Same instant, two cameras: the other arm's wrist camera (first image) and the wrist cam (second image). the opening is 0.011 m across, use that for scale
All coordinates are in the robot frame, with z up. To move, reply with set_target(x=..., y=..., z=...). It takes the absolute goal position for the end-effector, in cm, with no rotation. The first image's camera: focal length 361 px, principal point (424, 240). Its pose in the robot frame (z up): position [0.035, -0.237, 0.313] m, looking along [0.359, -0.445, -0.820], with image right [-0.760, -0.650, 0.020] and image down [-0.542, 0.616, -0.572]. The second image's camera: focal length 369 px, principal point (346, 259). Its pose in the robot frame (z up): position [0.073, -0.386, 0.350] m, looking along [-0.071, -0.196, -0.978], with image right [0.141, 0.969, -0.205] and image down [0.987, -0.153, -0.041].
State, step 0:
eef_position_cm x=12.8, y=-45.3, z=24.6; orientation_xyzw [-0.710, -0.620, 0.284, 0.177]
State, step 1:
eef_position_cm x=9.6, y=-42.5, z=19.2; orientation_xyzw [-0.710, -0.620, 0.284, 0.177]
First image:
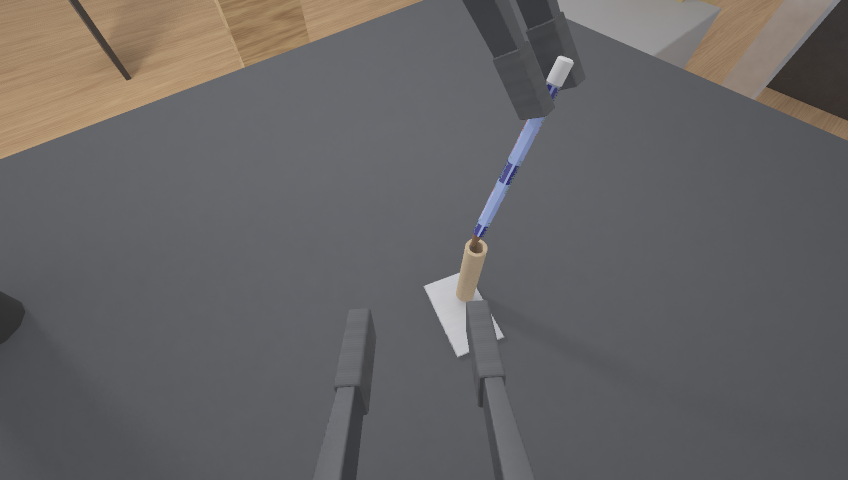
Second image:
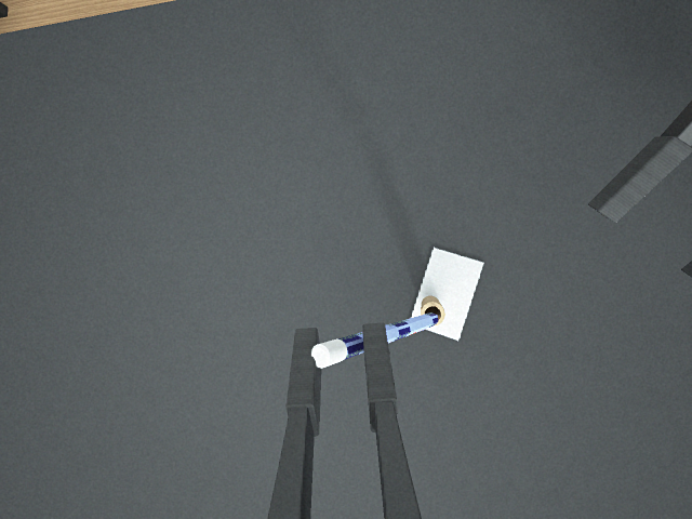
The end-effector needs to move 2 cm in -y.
set_target(x=9.6, y=-44.5, z=19.2)

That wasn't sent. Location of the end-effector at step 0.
x=12.8, y=-45.3, z=24.6

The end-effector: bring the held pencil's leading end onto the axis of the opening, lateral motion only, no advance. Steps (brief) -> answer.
Now at x=9.6, y=-42.5, z=19.2
Move by x=-0.2, y=-0.5, z=0.0
x: 9.6 - 0.2 = 9.4
y: -42.5 - 0.5 = -43.0
z: 19.2 + 0.0 = 19.2
Answer: set_target(x=9.4, y=-43.0, z=19.2)
